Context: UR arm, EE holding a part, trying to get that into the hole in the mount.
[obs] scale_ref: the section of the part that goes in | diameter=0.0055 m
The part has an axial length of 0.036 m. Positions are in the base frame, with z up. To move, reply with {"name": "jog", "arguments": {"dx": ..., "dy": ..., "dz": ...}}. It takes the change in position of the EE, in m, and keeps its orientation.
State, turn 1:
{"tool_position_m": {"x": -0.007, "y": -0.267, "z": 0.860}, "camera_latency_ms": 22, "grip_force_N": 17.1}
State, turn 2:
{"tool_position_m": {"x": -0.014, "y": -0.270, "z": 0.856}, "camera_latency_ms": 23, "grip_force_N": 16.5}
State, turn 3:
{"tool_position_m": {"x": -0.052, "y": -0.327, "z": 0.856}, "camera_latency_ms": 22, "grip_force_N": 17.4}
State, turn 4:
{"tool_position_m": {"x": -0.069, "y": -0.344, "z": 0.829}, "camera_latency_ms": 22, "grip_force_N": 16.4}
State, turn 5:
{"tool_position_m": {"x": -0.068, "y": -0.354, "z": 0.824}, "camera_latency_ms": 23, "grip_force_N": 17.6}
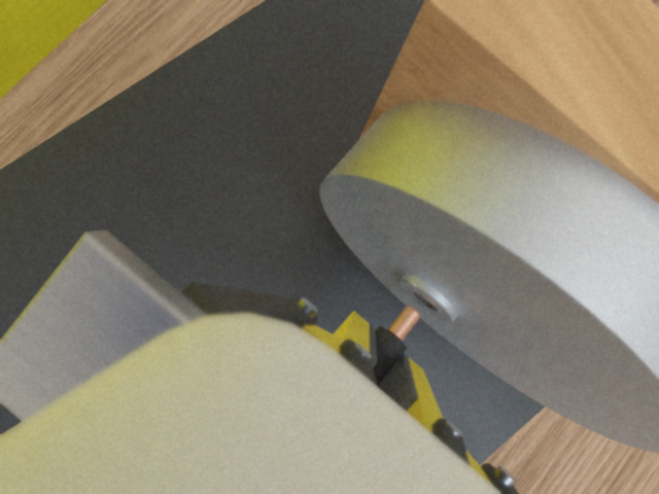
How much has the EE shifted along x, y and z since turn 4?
{"x": 0.001, "y": -0.010, "z": -0.005}
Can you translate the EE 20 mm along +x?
{"name": "jog", "arguments": {"dx": 0.020, "dy": 0.000, "dz": 0.000}}
